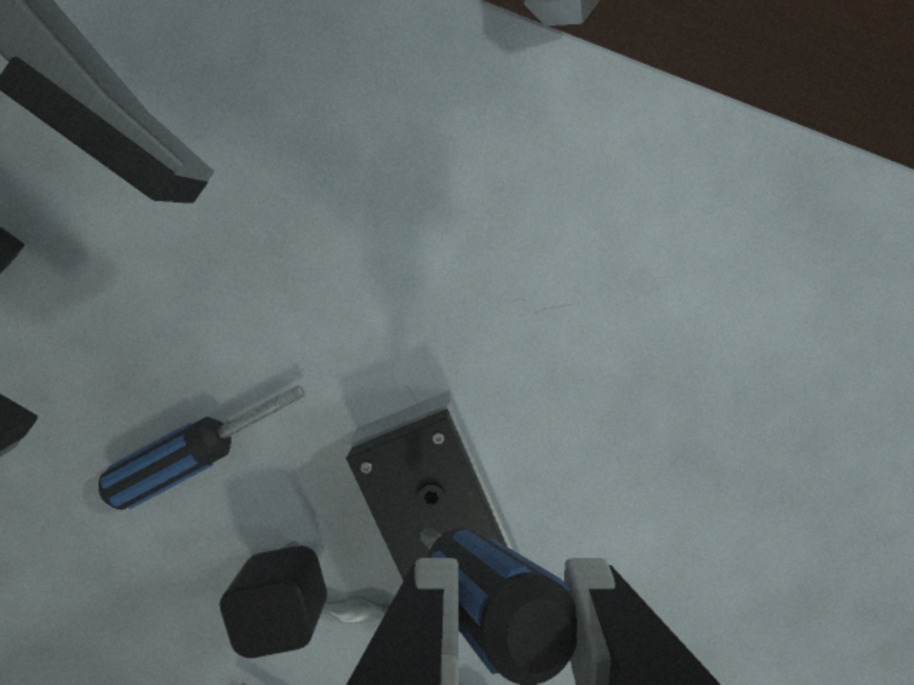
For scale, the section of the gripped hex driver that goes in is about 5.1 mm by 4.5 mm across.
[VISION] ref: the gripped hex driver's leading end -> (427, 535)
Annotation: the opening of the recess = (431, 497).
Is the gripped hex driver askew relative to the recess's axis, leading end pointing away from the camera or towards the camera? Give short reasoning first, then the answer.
Leading end at (427, 535)
50 mm back along its center line: (473, 576)
If it were straight, that would be at (415, 647)
The difference has a component of 65.2 px towards the camera
At about 4.14 px/mm, that's 65.2 / 4.14 = 15.7 mm
Its tail end leans asin(15.7 / 50) = 18° that way, so its leading end points away from the camera
Answer: Away
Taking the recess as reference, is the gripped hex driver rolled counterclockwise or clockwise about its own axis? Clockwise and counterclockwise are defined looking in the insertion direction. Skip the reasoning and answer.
Clockwise
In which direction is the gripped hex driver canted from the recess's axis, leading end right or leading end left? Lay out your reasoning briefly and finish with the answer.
Leading end at (427, 535)
50 mm back along its center line: (473, 576)
If it were straight, that would be at (415, 647)
The difference has a component of 50.4 px right
At about 4.52 px/mm, that's 50.4 / 4.52 = 11.2 mm
Its tail end leans asin(11.2 / 50) = 13° that way, so its leading end points left
Answer: Left
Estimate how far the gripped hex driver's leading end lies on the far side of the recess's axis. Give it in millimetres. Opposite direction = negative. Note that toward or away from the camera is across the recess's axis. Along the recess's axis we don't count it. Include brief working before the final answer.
Leading end at (427, 535), recess at (431, 497)
Gap along the axis ≈ 19.3 mm
Pushed straight in, it lands at (430, 507)
Its miss has a component of 9.4 px away from the camera
Scale that way ≈ 2.76 px/mm
Offset = 9.4 / 2.76 = 3.4 mm
Answer: 3.4
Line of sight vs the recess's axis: 24°
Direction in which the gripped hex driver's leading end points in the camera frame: [-0.26, 0.15, 0.96]
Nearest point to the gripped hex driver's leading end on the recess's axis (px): (428, 524)
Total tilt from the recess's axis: 23°
